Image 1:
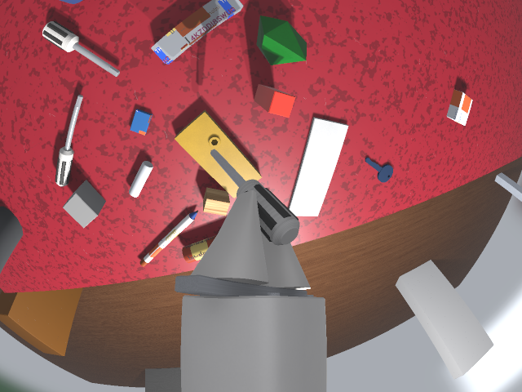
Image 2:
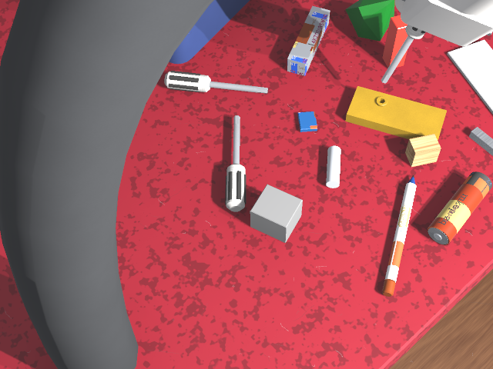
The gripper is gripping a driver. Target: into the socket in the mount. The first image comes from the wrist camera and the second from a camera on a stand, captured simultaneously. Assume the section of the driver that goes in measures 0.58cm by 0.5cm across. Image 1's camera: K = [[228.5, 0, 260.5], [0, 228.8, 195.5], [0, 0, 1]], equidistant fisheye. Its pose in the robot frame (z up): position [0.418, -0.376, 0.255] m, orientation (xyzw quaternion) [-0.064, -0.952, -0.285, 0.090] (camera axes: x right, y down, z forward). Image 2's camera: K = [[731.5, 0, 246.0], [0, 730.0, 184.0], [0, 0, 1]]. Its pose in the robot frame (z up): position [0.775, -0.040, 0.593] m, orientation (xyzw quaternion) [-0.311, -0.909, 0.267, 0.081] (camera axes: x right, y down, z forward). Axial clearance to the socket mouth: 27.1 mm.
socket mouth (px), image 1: [214, 142]
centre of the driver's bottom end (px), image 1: [213, 152]
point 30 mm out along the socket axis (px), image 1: [215, 155]
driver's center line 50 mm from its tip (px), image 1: [242, 184]
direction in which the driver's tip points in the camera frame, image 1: [-0.51, -0.53, 0.67]
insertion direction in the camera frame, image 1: [-0.21, -0.53, 0.82]
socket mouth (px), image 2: [381, 100]
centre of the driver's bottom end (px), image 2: [383, 81]
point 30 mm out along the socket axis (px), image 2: [386, 79]
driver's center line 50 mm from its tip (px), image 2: [409, 39]
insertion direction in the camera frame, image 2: [0.02, 0.54, 0.84]
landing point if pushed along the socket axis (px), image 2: [379, 100]
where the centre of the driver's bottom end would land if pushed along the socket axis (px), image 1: [212, 141]

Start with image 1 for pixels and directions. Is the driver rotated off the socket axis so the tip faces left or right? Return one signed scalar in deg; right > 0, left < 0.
-19

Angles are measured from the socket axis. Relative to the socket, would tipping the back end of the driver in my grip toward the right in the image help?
No

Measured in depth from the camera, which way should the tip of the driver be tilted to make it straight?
Away from the camera

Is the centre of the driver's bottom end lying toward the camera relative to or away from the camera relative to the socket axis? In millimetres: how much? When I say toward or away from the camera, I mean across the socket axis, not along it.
toward, 1.4 mm

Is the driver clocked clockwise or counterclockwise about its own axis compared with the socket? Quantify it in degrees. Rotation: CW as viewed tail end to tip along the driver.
Unclear from this view: somewhere between 1 degree clockwise and 37 degrees counterclockwise. A closer look or another angle would help.
